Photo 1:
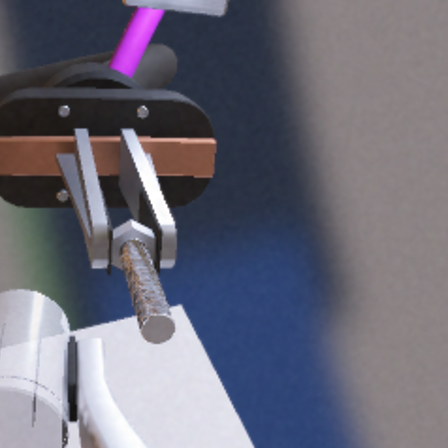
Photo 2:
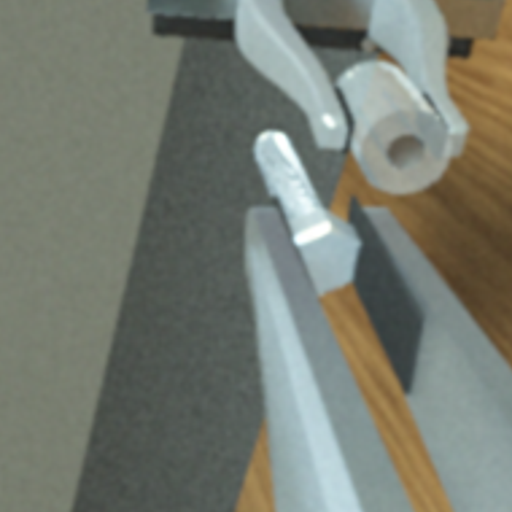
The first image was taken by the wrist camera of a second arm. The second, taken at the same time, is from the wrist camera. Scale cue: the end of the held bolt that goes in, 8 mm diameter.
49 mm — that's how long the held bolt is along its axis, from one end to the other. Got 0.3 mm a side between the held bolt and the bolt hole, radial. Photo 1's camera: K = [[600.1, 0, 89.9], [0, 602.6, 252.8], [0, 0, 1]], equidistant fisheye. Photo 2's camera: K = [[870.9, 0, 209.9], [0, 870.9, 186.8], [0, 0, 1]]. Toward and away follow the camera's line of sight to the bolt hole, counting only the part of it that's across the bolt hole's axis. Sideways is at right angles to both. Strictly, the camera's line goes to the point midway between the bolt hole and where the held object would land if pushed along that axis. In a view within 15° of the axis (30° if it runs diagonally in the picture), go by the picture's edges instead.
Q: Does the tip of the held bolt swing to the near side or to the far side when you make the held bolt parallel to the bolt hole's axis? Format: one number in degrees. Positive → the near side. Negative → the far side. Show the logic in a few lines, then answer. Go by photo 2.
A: Tip at (272, 148)
30 mm back along its center line: (300, 212)
If it were straight, that would be at (293, 211)
The difference has a component of 3.2 px to the far side
At about 4.8 px/mm, that's 3.2 / 4.8 = 0.7 mm
Its tail end leans asin(0.7 / 30) = 1° that way, so its tip points to the near side
Answer: -1
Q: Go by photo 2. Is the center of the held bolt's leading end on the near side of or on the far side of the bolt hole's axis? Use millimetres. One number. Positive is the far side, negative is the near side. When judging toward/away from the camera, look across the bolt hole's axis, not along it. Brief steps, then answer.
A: Photo 2: tip at (272, 148), bolt hole at (405, 152)
Photo 1: tip at (158, 329), bolt hole at (22, 331)
Let g be the gap along the axis, d the offset away from photo 2's camera, and s the offset to the right in photo 2
s ≈ -25.1 mm
In photo 2 it looks -16.3 mm out along the axis: 0.47 g + 0.87 d + 0.12 s = -16.3
In photo 1 it looks 4.4 mm out along the axis: 0.53 g - 0.79 d + 0.32 s = 4.4
Solving: g = 0.4 mm, d = -15.5 mm
Answer: -15.5
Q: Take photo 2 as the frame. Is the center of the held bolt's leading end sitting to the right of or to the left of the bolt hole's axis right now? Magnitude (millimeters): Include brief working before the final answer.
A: Tip at (272, 148), bolt hole at (405, 152)
Gap along the axis ≈ 0.4 mm
Pushed straight in, it lands at (272, 147)
Its miss has a component of 117.2 px left
Scale that way ≈ 4.67 px/mm
Offset = 117.2 / 4.67 = 25.1 mm
Answer: 25.1 mm left
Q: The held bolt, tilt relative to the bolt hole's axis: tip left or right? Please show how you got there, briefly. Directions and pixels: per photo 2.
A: Tip at (272, 148)
30 mm back along its center line: (300, 212)
If it were straight, that would be at (293, 211)
The difference has a component of 5.8 px right
At about 5.44 px/mm, that's 5.8 / 5.44 = 1.1 mm
Its tail end leans asin(1.1 / 30) = 2° that way, so its tip points left
Answer: left
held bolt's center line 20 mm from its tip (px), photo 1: (144, 287)
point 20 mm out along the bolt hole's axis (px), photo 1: (28, 288)
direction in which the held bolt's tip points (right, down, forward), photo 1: [0.07, 0.41, -0.91]
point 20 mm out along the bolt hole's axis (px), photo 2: (432, 192)
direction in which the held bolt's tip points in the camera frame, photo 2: [-0.11, -0.43, 0.90]
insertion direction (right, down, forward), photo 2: [-0.06, -0.43, 0.90]
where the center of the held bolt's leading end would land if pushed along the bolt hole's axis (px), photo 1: (158, 330)
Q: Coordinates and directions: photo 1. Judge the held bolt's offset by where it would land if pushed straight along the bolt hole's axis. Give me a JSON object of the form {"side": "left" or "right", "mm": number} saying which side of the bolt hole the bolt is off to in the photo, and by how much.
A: {"side": "right", "mm": 29.4}
